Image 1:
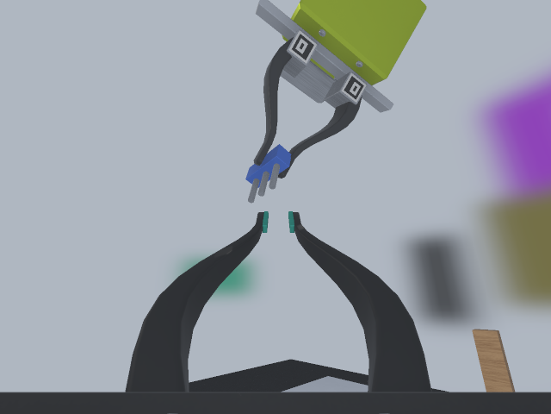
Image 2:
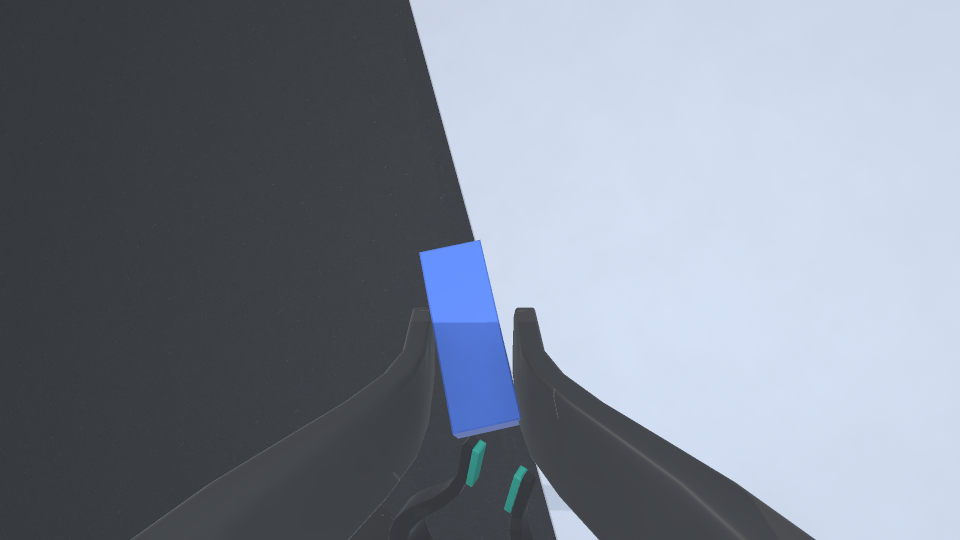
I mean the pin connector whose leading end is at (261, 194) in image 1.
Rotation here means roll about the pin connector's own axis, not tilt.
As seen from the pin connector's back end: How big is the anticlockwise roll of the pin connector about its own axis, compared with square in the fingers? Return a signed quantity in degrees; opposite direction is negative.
12

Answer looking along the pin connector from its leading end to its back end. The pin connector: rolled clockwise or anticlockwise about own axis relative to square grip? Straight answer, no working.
clockwise

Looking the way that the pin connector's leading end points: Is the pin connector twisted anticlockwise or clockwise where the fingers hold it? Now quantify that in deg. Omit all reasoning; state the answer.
anticlockwise, 12°
